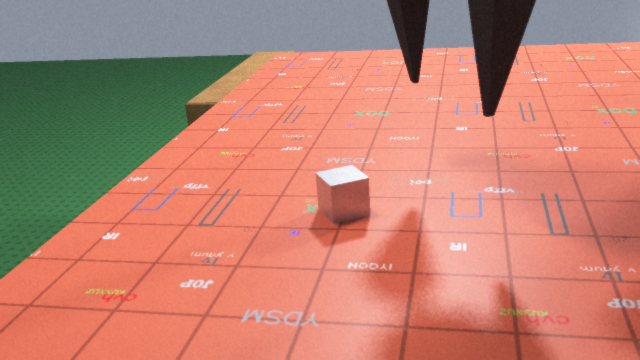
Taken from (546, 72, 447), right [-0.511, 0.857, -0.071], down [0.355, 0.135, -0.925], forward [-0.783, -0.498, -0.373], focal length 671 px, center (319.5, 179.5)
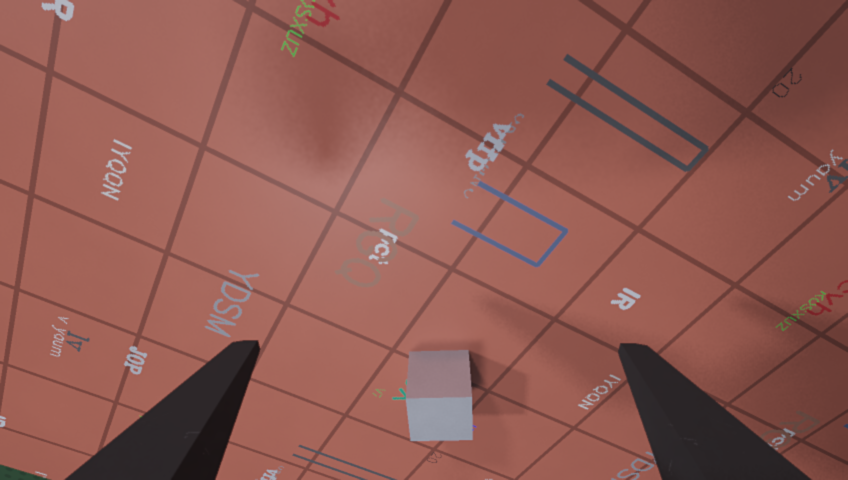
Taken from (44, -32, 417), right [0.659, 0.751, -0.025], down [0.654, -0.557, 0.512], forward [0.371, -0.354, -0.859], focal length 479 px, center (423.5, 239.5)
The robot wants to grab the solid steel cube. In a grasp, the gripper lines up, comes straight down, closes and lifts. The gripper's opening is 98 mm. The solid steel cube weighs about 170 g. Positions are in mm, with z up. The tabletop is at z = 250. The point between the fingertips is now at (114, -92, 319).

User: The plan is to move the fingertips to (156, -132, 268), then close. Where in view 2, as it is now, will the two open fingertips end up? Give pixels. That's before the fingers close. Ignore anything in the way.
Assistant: (317, 361) and (546, 363)

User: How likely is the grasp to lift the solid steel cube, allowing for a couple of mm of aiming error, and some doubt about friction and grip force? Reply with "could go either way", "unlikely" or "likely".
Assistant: unlikely
